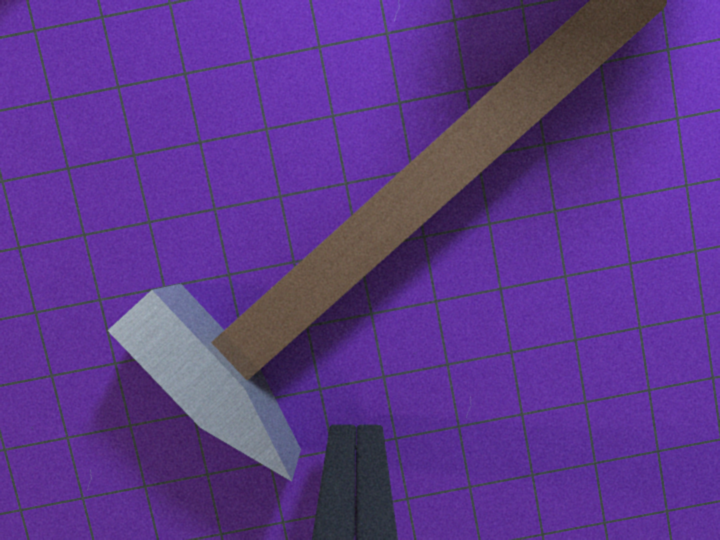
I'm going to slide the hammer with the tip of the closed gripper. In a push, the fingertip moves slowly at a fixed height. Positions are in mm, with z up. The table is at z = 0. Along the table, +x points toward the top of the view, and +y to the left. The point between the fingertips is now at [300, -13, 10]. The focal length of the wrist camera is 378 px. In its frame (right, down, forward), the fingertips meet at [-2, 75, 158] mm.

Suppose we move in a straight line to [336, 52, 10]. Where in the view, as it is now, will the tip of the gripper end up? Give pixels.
[196, 364]

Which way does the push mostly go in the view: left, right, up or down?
left

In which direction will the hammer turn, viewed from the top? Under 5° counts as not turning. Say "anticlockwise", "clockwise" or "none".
clockwise

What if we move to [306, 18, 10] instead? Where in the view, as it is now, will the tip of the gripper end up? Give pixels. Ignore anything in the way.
[281, 435]

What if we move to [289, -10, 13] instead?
[347, 477]
